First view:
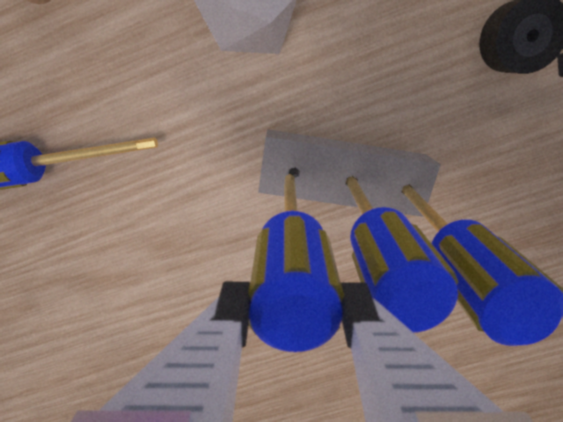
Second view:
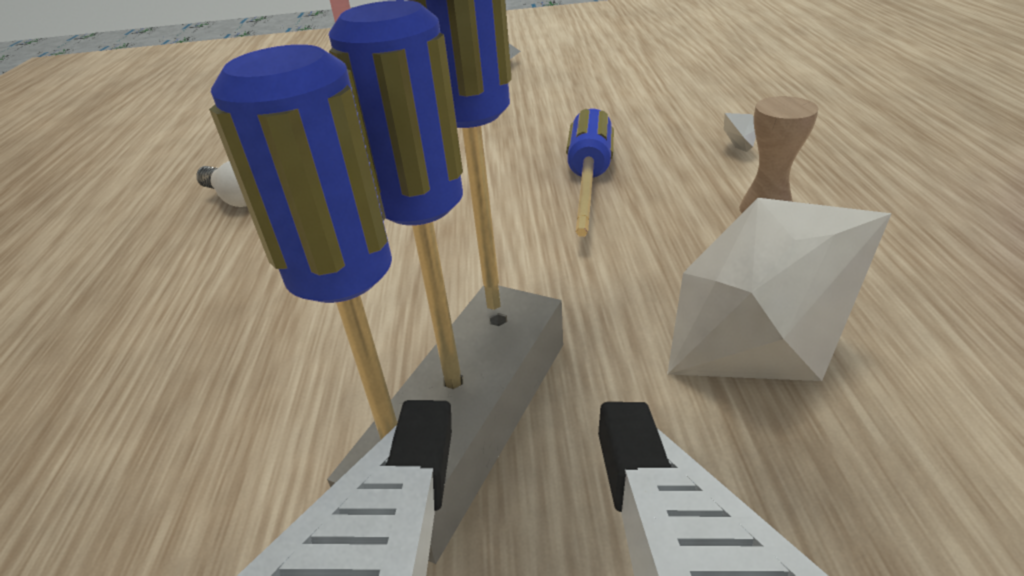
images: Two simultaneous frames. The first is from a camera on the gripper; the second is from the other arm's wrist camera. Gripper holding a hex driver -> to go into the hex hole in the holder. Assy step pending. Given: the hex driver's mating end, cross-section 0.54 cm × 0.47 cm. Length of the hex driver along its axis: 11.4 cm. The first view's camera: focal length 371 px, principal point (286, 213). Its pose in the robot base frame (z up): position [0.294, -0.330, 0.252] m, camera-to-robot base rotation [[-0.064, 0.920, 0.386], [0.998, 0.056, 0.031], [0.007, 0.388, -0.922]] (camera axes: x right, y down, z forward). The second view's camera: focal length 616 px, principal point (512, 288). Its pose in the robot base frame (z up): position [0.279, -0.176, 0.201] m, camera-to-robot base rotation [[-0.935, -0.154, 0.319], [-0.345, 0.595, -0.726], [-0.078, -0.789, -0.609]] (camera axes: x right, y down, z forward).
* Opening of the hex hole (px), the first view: (294, 173)
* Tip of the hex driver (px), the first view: (289, 178)
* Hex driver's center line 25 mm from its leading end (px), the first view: (290, 195)
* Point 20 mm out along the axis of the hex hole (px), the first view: (295, 185)
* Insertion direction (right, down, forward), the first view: [-0.01, -0.39, 0.92]
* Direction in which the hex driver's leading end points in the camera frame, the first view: [-0.01, -0.39, 0.92]
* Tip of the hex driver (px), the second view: (493, 305)
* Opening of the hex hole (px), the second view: (498, 319)
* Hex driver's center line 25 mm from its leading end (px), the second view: (486, 245)
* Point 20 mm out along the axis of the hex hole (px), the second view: (492, 272)
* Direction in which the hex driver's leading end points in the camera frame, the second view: [0.08, 0.79, 0.61]
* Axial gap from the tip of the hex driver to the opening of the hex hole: 3.9 mm
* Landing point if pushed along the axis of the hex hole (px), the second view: (494, 314)
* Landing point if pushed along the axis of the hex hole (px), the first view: (289, 176)
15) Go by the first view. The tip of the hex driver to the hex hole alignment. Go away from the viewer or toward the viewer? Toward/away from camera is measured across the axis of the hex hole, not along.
Toward
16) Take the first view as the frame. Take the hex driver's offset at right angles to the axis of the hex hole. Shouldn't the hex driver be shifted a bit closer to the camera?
Yes
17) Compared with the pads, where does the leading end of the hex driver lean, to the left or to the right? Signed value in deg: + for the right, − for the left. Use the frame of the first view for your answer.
0
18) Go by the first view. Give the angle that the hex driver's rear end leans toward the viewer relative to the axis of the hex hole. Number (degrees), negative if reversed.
0
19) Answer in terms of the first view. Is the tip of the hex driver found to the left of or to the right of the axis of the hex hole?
Left
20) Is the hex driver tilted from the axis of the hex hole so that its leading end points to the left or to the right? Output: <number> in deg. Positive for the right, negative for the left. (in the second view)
0
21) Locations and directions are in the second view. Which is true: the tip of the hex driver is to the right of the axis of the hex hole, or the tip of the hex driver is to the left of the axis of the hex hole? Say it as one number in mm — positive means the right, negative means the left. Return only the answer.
-0.8
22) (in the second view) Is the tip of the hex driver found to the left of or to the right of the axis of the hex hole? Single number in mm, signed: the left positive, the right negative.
+0.8
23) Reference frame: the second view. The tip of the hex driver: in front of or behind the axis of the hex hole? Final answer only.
Behind
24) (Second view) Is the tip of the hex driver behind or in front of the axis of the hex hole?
Behind
